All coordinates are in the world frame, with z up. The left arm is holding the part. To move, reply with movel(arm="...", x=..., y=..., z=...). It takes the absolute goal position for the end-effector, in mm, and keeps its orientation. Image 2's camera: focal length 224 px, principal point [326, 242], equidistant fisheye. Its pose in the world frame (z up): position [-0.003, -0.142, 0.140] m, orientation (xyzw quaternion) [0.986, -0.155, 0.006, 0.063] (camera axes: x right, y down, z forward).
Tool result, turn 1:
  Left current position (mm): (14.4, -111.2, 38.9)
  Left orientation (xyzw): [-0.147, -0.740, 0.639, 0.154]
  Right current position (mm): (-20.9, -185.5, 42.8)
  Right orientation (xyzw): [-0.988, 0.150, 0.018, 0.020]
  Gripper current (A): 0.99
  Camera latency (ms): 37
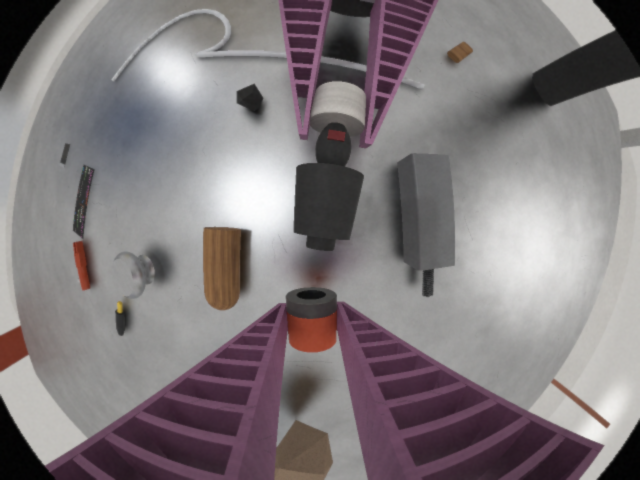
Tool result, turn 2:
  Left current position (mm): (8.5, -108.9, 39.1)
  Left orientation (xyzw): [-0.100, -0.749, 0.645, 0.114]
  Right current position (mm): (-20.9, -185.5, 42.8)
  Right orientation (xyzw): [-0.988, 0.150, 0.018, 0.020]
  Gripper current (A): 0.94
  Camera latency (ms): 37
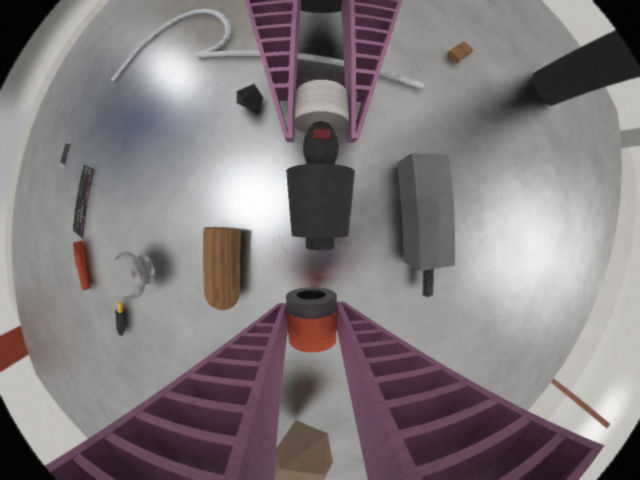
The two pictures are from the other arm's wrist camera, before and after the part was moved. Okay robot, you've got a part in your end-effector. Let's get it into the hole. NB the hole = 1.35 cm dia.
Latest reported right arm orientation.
[-0.988, 0.150, 0.018, 0.020]

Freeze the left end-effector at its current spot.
movel(arm="left", x=8.5, y=-108.9, z=39.1)

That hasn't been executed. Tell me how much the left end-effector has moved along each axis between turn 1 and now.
(-5.9, 2.3, 0.2)
